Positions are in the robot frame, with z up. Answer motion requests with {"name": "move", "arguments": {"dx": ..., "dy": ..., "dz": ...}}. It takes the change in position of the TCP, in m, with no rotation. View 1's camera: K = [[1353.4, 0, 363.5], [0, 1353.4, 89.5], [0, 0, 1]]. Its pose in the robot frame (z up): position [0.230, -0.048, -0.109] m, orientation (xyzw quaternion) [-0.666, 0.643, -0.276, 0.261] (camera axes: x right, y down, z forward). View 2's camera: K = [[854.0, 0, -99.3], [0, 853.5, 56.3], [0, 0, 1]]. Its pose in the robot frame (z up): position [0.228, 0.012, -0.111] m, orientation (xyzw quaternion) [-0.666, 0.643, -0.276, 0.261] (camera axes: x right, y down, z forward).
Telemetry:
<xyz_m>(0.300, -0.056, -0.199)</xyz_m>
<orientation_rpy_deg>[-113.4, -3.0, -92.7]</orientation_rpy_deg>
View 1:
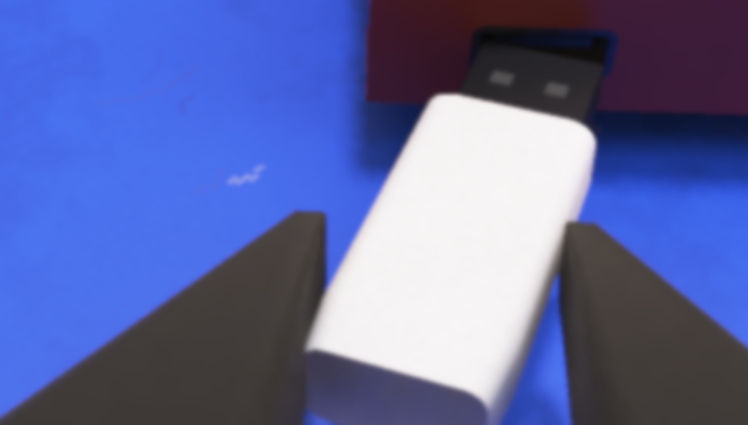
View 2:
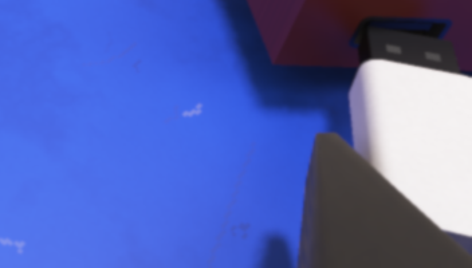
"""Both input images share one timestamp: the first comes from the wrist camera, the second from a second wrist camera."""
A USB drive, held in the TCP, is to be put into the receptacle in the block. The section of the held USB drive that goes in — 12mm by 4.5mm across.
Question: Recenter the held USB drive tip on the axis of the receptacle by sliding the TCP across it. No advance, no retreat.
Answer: {"name": "move", "arguments": {"dx": 0.000, "dy": 0.000, "dz": 0.000}}
